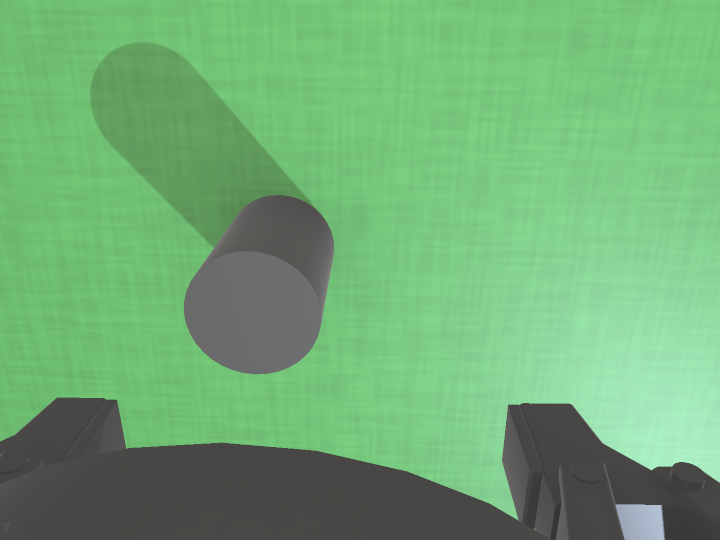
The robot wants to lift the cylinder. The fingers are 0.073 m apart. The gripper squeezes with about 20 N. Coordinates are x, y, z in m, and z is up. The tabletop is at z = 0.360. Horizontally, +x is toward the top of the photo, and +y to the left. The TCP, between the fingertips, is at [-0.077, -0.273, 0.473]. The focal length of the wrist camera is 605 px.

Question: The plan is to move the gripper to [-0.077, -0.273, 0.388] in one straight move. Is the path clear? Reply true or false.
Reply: false

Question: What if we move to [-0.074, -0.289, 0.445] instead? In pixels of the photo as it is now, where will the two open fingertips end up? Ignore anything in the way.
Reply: [232, 342] and [549, 345]

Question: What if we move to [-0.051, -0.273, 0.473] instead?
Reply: [101, 307] and [518, 311]

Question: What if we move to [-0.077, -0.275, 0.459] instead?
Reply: [157, 387] and [501, 391]

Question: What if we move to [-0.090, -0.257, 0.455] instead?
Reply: [90, 424] and [410, 429]

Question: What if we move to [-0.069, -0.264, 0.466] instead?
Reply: [85, 371] and [455, 375]

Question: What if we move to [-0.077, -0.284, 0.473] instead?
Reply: [180, 428] and [562, 433]
